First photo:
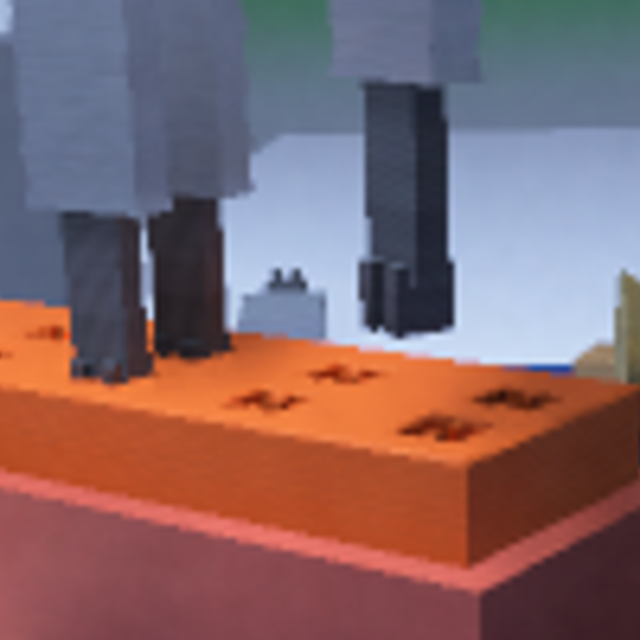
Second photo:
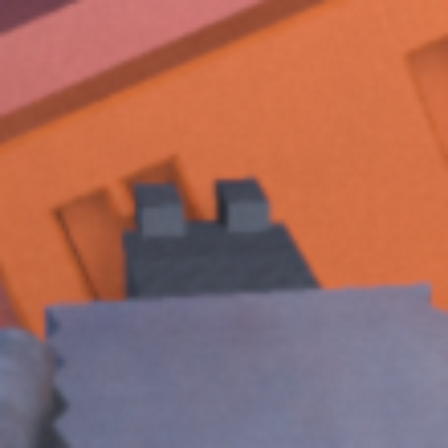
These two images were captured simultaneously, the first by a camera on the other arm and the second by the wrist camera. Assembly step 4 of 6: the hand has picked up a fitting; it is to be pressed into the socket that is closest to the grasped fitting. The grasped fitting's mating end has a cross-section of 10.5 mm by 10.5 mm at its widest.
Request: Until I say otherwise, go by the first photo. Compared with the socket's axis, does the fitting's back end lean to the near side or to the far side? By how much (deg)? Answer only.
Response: 0 degrees
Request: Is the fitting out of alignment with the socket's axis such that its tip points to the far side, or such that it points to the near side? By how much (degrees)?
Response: 0 degrees
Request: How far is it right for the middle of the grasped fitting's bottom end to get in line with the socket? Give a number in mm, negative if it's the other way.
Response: 5.4
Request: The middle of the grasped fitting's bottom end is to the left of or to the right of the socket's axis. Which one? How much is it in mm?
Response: 5.4 mm left
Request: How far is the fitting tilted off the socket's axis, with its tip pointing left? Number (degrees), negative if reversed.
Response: 0
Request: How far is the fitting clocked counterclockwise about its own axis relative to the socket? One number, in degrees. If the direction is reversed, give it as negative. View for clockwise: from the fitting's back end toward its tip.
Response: -21
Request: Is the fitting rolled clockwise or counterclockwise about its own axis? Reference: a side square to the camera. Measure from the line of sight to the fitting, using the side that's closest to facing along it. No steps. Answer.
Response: counterclockwise
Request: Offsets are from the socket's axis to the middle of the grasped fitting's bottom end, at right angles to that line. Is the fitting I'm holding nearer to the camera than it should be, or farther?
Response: It's farther than it should be.
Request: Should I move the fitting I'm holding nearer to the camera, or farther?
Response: I should move it nearer.
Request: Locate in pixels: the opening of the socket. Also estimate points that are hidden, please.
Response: [443, 427]
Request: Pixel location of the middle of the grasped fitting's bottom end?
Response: [407, 329]
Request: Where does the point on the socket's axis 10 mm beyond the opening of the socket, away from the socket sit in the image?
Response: [443, 364]
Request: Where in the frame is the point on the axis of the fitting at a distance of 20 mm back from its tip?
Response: [405, 195]
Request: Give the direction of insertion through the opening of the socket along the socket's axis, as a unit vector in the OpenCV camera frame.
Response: [0.04, 0.92, 0.40]
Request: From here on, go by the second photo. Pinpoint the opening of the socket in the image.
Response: [140, 245]
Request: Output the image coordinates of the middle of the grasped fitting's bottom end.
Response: [196, 239]
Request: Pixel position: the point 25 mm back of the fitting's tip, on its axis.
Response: [225, 311]
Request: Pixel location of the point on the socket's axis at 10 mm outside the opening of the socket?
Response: [147, 270]
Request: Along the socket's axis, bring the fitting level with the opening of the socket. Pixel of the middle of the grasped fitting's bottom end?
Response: [182, 203]
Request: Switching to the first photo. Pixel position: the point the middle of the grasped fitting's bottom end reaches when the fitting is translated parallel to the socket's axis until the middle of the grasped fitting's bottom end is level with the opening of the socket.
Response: [409, 426]
